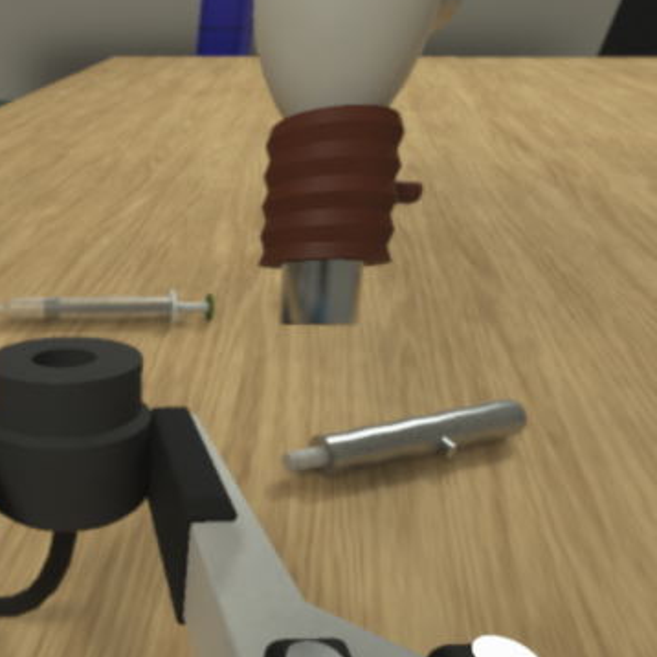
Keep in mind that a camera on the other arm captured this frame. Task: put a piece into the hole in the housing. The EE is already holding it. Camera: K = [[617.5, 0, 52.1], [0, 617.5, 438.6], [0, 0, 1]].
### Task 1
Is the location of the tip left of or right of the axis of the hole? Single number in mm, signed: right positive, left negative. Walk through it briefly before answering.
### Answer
Tip at (317, 325), hole at (63, 357)
Gap along the axis ≈ 8.7 mm
Pushed straight in, it lands at (307, 393)
Its miss has a component of 242.5 px right
Scale that way ≈ 7.22 px/mm
Offset = 242.5 / 7.22 = 33.6 mm
=> 33.6
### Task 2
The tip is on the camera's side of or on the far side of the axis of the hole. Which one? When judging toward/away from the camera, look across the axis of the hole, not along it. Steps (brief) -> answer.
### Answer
Tip at (317, 325), hole at (63, 357)
Gap along the axis ≈ 8.7 mm
Pushed straight in, it lands at (307, 393)
Its miss has a component of 29.6 px towards the camera
Scale that way ≈ 2.25 px/mm
Offset = 29.6 / 2.25 = 13.2 mm
=> Camera's side
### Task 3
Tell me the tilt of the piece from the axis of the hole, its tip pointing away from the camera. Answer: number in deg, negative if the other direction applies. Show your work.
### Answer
If it were straight, the piece would be seen about 76° from end-on
It's seen about 90° from end-on
Its tail end leans 90 - 76 = 14° away from the camera, so its tip points towards the camera
=> -14
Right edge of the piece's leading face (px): (354, 325)
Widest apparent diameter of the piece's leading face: 76 px
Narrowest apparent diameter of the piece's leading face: 1 px
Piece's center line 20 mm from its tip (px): (331, 148)
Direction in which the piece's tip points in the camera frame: [-0.01, 0.98, 0.18]
